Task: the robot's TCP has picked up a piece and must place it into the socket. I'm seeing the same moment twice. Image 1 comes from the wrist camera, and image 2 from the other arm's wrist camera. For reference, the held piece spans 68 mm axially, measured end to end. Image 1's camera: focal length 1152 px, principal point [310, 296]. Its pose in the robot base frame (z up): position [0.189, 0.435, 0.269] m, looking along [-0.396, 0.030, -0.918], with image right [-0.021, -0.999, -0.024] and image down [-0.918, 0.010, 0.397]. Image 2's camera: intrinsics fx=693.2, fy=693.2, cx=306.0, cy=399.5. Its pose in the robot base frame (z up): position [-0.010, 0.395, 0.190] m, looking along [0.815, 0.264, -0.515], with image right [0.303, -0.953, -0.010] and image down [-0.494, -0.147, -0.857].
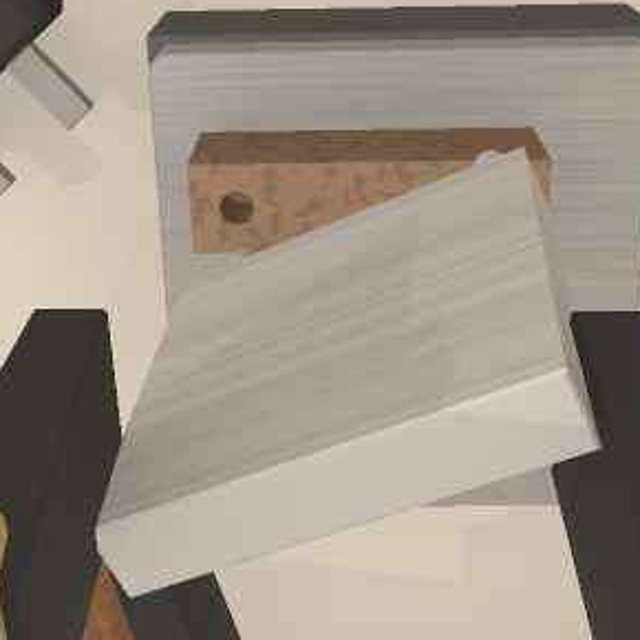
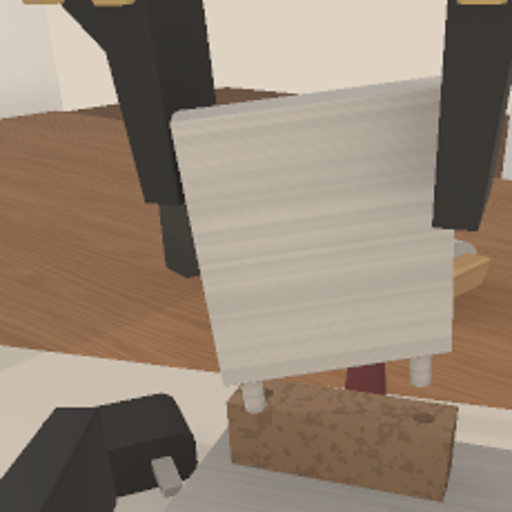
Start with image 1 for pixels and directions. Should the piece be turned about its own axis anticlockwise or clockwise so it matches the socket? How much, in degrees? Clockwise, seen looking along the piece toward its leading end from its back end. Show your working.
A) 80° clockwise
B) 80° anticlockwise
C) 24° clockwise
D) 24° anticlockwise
Across its leading end, its midline runs from [233, 266] to [505, 158]
Matched to the socket, that would run from [217, 212] to [515, 216]
So it's rolled about 24° anticlockwise
=> C

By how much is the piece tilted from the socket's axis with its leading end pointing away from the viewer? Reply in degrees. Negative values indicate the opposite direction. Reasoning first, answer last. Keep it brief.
Leading end at [364, 214]
50 mm back along its center line: [342, 394]
If it were straight, that would be at [373, 362]
The difference has a component of 32.0 px away from the viewer
At about 7.86 px/mm, that's 32.0 / 7.86 = 4.1 mm
Its back end leans asin(4.1 / 50) = 5° that way, so its leading end points toward the viewer
=> -5

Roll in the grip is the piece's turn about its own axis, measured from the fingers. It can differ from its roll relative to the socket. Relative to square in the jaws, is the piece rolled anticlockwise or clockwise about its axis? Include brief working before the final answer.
Across its leading end, its midline runs from [233, 266] to [505, 158]
Square in the fingers, that would run from [217, 210] to [515, 219]
So it's rolled about 25° anticlockwise
=> anticlockwise

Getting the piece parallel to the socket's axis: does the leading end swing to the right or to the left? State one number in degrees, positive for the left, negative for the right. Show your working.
Leading end at [364, 214]
50 mm back along its center line: [342, 394]
If it were straight, that would be at [373, 362]
The difference has a component of 32.9 px to the left
At about 8.83 px/mm, that's 32.9 / 8.83 = 3.7 mm
Its back end leans asin(3.7 / 50) = 4° that way, so its leading end points to the right
=> 4

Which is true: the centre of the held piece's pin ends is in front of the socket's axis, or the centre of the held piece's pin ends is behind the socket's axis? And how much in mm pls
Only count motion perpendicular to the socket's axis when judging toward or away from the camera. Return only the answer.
behind, 0.3 mm

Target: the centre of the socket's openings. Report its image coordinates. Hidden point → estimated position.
[368, 207]

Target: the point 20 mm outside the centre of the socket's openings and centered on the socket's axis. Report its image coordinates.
[371, 254]

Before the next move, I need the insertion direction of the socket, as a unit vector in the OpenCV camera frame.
[0.02, -0.40, 0.92]

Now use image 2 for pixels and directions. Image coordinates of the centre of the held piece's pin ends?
[338, 396]

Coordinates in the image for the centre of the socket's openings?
[341, 404]

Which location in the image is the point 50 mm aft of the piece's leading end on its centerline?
[319, 193]

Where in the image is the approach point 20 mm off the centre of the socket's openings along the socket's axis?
[342, 330]

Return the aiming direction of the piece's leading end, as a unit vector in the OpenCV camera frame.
[0.10, 0.82, 0.56]

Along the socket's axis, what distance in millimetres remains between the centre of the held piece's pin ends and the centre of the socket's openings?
2.4 mm

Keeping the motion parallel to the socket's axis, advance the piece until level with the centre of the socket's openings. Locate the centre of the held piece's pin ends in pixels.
[338, 404]

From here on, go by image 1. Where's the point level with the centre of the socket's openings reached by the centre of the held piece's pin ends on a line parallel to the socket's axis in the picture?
[364, 209]

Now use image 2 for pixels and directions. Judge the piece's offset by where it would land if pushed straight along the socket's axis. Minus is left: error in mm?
-0.7 mm
